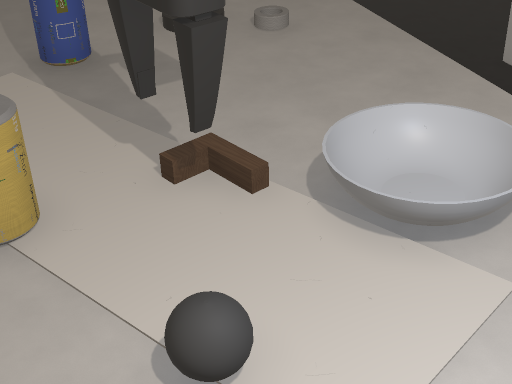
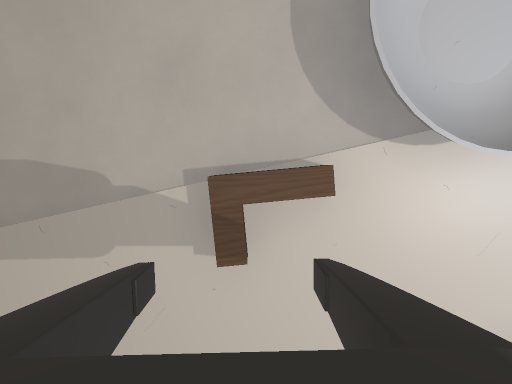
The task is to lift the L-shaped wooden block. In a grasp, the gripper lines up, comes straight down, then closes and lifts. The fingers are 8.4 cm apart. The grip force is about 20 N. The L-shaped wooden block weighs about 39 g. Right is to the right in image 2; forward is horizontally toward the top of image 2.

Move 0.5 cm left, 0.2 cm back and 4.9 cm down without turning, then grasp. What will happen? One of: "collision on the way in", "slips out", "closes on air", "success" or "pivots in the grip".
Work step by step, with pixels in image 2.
Open fingertips: (169, 254) and (291, 252)
Their height above the table: 2.0 cm
Way in: clear.
The fingers overlap it by 0.5 cm from their tips.
Width at the pads: 2.1 cm
Once gripped, the pads press on it head-on.
Weight: about 39 g
Center of mass: (257, 200), 4.1 cm horizontally from the middle of where it's gripped
The pads can hold that.
Answer: success

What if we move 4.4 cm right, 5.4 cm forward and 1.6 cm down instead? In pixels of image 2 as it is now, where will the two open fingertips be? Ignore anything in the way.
(238, 173) and (386, 171)

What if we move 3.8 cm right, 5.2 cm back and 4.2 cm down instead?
(232, 328) and (355, 325)

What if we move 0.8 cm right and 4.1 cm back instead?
(171, 351) and (325, 347)

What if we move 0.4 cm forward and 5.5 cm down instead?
(179, 243) and (297, 240)
